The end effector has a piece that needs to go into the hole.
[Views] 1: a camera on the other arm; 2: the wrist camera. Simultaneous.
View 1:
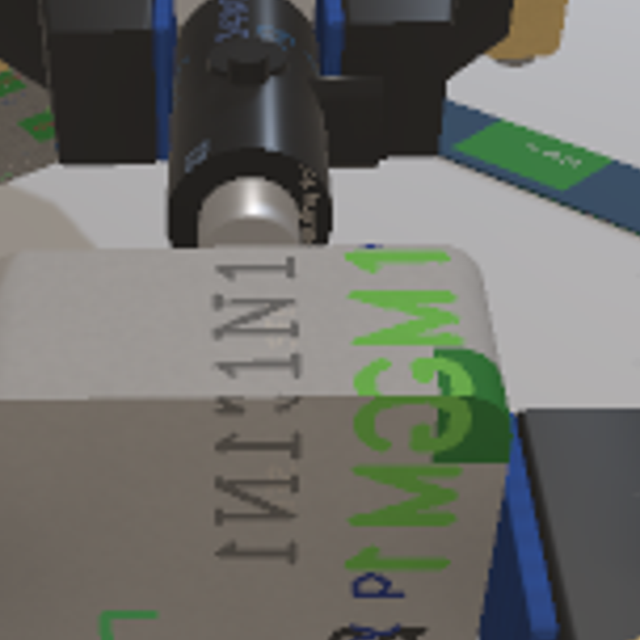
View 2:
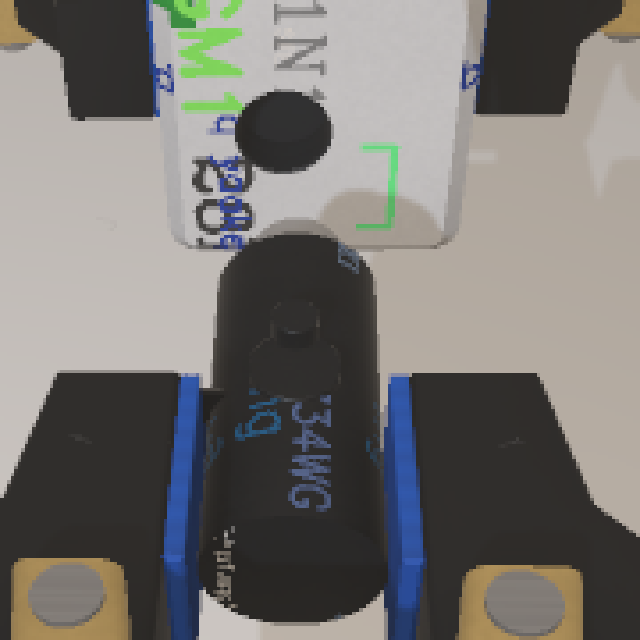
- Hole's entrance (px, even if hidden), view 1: [274, 426]
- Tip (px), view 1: [249, 259]
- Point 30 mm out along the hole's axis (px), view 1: [265, 187]
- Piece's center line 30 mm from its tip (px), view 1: [246, 82]
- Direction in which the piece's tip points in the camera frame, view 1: [-0.05, 0.68, -0.73]
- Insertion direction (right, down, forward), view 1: [-0.05, 0.71, -0.70]
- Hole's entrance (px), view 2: [283, 133]
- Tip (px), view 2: [297, 251]
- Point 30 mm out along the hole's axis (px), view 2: [278, 331]
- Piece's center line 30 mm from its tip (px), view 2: [293, 515]
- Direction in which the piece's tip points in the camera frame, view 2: [0.06, -0.75, 0.65]
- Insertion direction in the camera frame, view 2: [0.06, -0.72, 0.69]
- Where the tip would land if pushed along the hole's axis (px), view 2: [298, 131]
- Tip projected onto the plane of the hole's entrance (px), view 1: [253, 424]

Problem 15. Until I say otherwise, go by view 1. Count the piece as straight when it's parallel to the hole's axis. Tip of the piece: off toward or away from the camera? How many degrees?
Toward, 3°

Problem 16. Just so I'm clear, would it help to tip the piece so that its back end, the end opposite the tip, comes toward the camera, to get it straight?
Yes

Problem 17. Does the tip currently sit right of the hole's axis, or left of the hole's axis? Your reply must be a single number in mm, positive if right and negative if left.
-1.5

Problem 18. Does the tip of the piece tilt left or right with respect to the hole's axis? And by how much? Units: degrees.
0 deg
